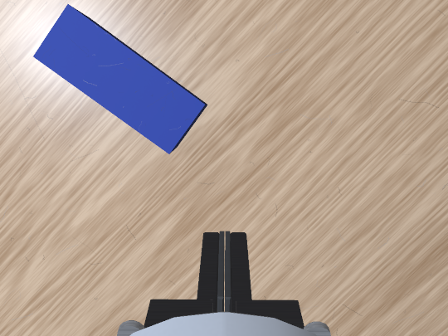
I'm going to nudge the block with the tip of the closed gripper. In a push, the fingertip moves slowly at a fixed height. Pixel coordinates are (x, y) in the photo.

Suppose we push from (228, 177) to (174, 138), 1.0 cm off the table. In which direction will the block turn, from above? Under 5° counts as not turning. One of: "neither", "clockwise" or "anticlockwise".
neither
